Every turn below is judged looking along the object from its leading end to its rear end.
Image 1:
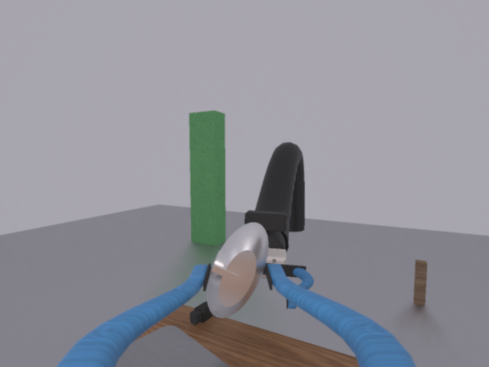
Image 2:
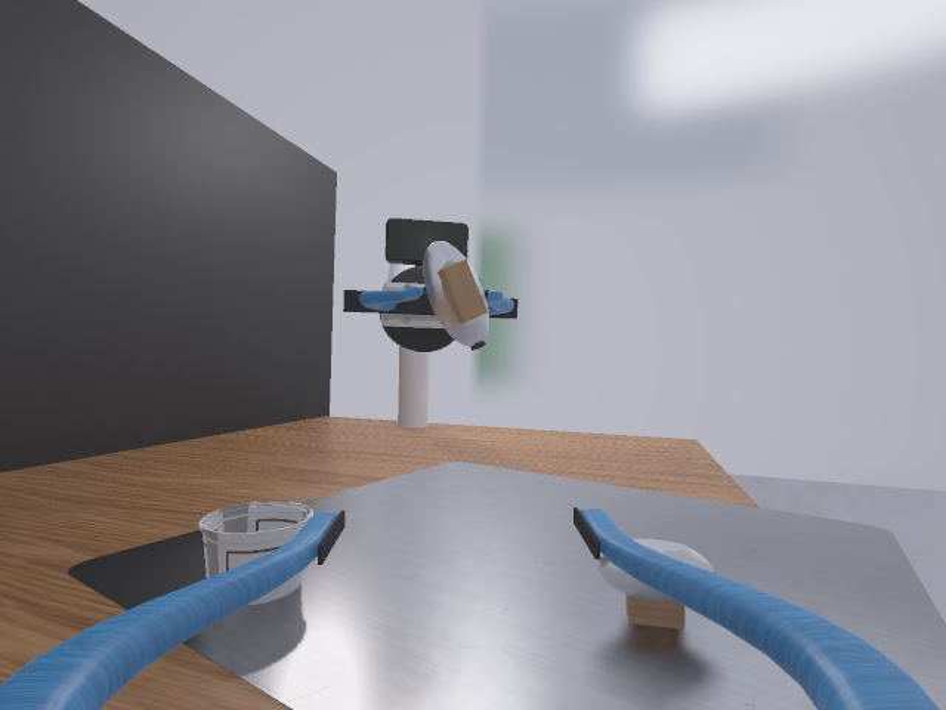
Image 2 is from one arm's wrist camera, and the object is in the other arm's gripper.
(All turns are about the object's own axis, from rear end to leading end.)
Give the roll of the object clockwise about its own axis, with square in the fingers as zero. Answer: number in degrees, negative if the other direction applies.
-25.2
